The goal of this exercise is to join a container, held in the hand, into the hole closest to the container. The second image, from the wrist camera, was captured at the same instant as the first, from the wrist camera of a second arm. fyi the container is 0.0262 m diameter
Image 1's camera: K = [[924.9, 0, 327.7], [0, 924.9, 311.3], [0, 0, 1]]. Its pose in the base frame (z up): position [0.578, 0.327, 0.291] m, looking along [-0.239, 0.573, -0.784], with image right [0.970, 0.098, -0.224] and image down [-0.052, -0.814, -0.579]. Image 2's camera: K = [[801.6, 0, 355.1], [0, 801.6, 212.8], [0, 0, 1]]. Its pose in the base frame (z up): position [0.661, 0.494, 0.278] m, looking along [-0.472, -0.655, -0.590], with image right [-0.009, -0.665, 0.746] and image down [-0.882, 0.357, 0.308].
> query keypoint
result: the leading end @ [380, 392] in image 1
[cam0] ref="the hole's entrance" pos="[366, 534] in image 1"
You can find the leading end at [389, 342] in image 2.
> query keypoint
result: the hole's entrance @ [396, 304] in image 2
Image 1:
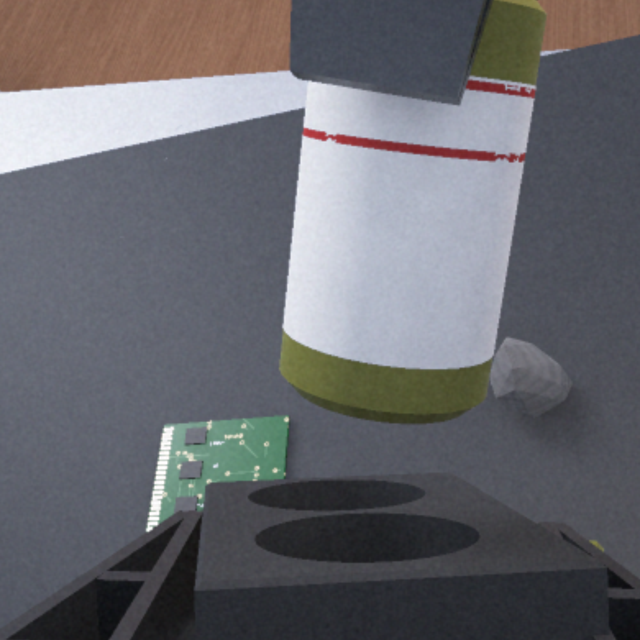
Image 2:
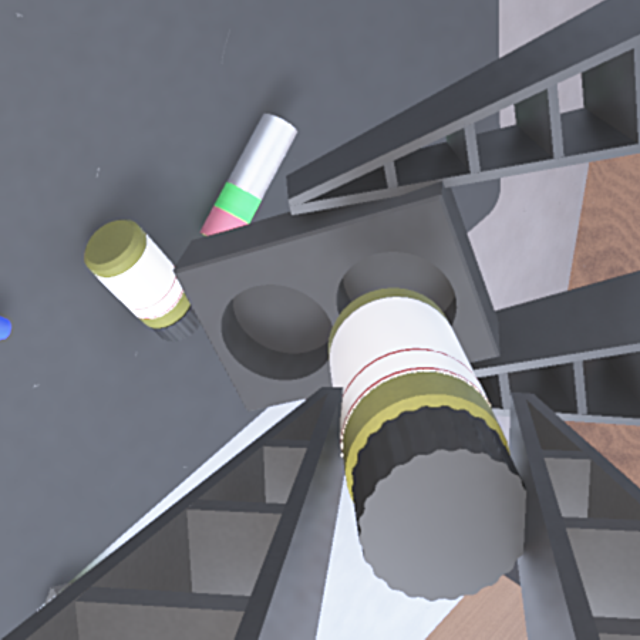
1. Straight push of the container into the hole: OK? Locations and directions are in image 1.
Not yet. Tilt the container's rear end 8.4 deg left and 14.5 deg away from the camera, pivoting on its leading end. Move the container 2 mm left. Then push it straight in.
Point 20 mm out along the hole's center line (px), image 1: [362, 376]
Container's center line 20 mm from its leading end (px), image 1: [401, 236]
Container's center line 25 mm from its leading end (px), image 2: [407, 400]
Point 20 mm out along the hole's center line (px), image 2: [388, 356]
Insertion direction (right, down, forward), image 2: [0.13, -0.45, 0.88]
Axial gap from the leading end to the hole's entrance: 18 mm
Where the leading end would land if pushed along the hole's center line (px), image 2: [396, 296]
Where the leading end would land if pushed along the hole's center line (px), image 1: [384, 535]

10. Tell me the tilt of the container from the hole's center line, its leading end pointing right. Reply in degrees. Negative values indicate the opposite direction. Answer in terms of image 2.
-11.1

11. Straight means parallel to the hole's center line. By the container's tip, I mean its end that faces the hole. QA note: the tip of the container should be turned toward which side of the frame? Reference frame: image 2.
Right
